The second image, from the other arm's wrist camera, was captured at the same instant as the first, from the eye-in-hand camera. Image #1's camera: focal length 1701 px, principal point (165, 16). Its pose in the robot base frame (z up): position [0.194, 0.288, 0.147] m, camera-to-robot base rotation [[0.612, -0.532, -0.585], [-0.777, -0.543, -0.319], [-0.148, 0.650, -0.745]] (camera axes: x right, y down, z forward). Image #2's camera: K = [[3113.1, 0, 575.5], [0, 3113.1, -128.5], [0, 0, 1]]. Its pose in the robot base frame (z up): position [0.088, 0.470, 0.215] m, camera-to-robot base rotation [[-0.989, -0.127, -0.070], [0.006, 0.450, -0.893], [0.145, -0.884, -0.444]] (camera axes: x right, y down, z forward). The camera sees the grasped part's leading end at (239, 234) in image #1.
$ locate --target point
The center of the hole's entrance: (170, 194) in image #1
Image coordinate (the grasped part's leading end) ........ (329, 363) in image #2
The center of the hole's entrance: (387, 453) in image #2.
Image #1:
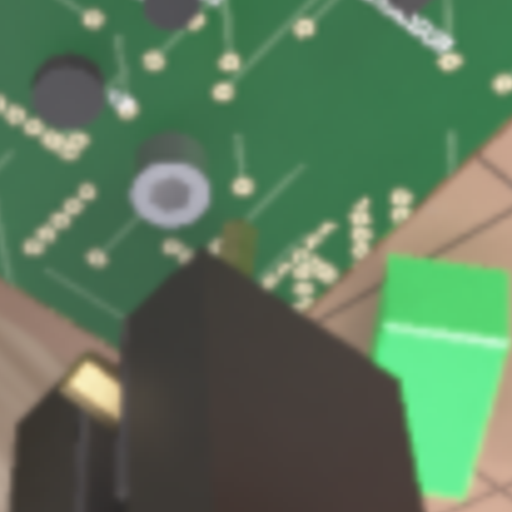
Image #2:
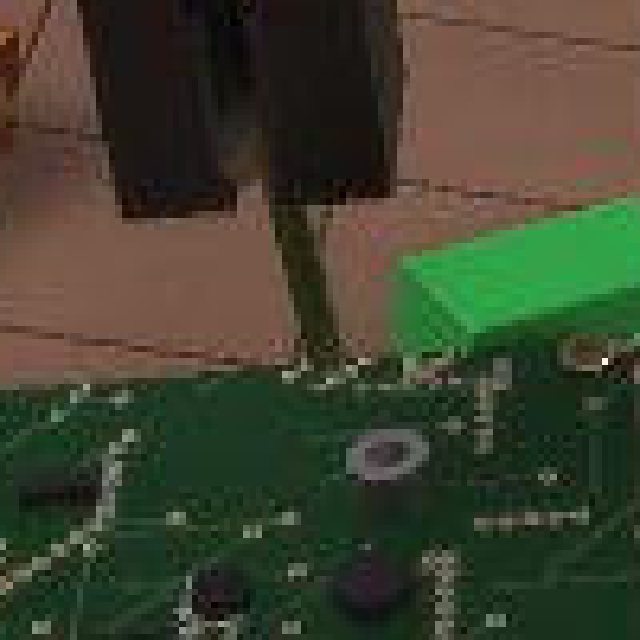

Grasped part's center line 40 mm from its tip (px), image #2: (250, 62)
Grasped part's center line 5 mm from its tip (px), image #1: (235, 258)
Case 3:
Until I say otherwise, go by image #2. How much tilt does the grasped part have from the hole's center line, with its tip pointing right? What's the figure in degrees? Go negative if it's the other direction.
+3.5
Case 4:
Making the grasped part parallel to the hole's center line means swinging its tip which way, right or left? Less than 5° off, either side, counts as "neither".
neither
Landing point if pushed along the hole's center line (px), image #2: (340, 427)
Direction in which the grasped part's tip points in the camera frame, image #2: [0.13, 0.79, 0.60]
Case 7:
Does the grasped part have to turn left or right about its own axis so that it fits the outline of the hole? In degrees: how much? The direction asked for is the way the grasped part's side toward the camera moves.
Unclear from this view: probably between 28.0° left and 7.0° right. I'd look again from closer, or from another side.
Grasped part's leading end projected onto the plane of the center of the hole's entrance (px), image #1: (236, 188)
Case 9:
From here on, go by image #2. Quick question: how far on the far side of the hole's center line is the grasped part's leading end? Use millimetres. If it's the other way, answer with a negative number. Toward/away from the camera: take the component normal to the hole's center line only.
+5.7
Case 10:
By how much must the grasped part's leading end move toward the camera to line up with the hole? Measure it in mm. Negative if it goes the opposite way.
+5.7
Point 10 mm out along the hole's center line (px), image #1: (171, 252)
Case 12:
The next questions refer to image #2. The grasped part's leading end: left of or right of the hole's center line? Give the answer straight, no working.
Left
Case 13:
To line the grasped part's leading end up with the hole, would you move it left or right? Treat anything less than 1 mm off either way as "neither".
Right
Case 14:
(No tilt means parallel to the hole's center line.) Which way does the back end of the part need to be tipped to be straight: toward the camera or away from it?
The back end needs to be tipped away from the camera.
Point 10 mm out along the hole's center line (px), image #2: (373, 371)
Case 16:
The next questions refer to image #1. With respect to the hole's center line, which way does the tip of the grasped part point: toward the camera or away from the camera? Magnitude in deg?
Can't tell exactly from this view: probably between 15.0° toward and 14.0° away. A closer look or another angle would help.
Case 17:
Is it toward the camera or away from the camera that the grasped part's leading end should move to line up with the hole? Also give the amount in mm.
Away, 0.4 mm
